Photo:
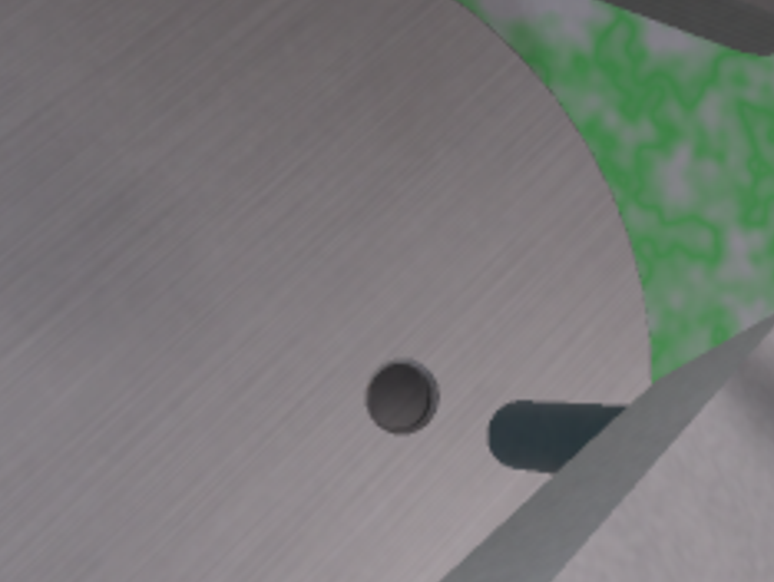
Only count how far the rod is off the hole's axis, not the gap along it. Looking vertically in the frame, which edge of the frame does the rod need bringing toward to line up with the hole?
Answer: The top edge

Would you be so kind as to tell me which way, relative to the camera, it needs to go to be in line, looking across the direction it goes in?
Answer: Away from the camera

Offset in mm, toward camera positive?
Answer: 2.0 mm

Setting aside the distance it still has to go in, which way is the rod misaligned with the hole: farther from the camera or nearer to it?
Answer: Nearer

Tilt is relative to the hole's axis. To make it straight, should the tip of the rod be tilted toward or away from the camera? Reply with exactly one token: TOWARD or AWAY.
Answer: TOWARD

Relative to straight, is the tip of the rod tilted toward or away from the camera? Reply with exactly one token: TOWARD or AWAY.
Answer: AWAY
